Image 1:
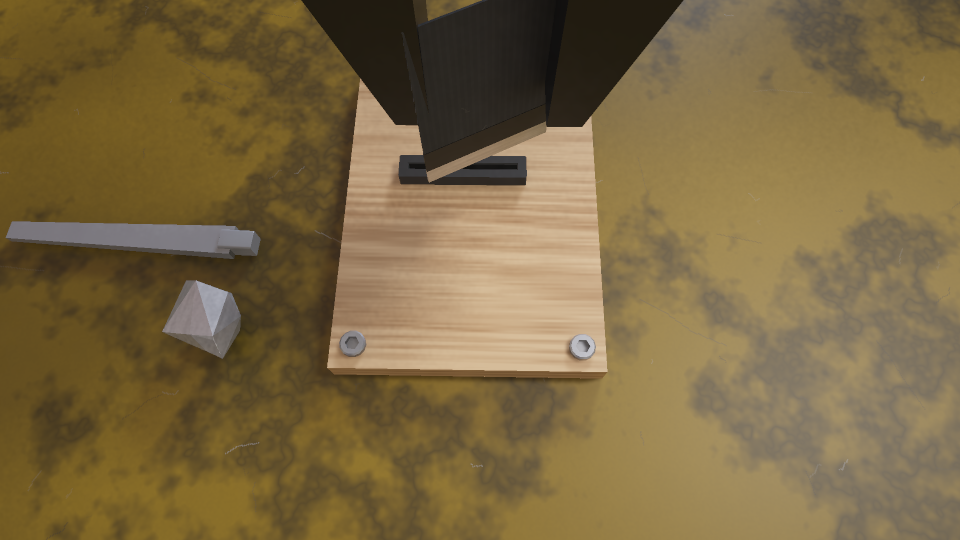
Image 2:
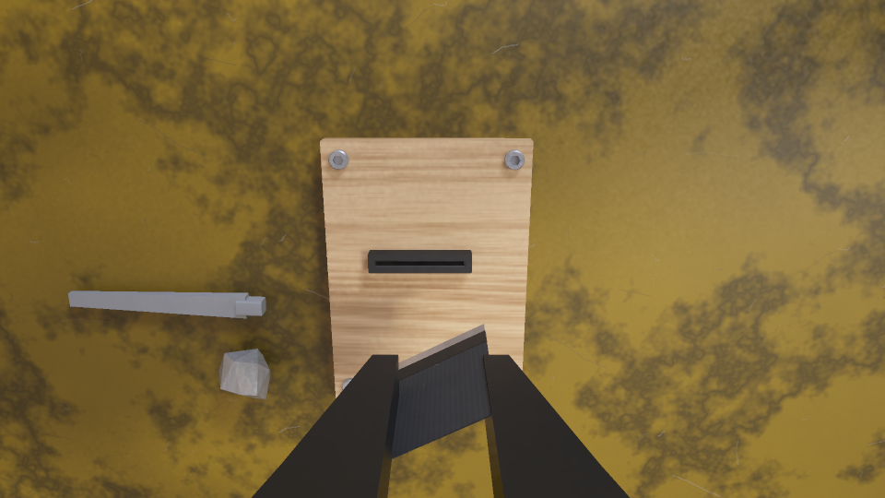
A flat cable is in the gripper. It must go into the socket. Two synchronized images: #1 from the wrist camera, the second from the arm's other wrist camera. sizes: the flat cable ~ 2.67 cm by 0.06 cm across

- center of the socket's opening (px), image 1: (462, 166)
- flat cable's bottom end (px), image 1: (487, 155)
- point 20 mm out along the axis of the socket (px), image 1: (459, 119)
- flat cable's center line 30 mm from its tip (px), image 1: (486, 53)
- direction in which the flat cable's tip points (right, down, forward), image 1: [0.02, 0.40, 0.92]
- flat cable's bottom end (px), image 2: (440, 344)
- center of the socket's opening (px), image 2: (419, 263)
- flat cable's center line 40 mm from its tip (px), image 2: (437, 435)
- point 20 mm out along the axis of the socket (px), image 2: (417, 288)
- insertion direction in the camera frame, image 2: [0.01, -0.30, 0.96]
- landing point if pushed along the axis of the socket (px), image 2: (440, 304)
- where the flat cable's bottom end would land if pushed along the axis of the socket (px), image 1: (487, 214)

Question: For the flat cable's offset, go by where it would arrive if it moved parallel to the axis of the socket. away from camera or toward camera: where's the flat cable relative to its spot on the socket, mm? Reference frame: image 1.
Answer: toward camera, 14.1 mm

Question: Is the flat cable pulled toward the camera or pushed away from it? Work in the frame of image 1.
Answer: pulled

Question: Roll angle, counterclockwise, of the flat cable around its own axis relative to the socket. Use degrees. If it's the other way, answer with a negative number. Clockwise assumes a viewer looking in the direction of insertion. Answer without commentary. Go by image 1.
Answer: 27

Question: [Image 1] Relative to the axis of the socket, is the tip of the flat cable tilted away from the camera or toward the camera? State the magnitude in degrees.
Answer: toward, 1°

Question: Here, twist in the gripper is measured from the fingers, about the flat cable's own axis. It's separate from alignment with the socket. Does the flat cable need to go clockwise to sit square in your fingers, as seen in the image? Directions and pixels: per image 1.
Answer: Yes

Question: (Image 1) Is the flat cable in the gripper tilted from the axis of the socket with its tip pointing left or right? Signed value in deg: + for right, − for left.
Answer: 0

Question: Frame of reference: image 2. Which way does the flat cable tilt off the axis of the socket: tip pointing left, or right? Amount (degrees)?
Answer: 0°

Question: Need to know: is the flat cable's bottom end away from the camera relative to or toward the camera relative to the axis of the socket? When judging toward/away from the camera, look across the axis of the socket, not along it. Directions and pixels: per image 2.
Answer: away

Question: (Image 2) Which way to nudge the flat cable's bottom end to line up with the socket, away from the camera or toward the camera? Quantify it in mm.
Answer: toward, 13.3 mm
